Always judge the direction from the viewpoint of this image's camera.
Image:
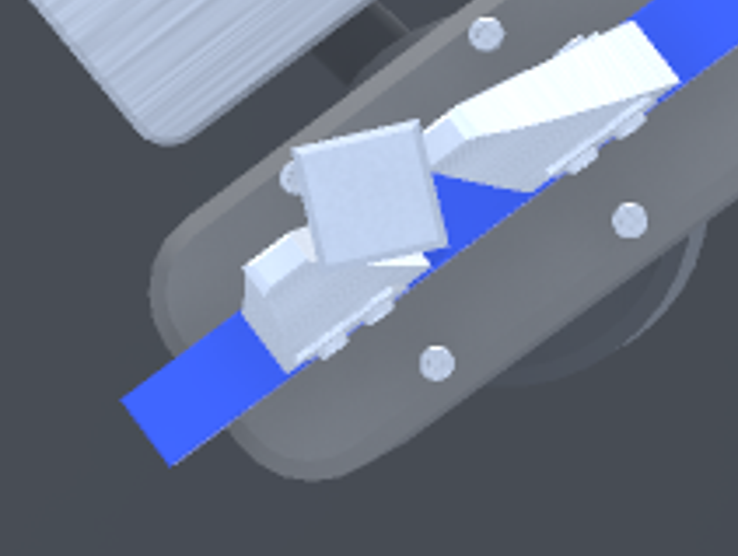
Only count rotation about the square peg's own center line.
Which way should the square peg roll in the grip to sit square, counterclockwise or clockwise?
Counterclockwise
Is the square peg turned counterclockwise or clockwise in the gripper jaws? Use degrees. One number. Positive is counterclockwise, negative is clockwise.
-24
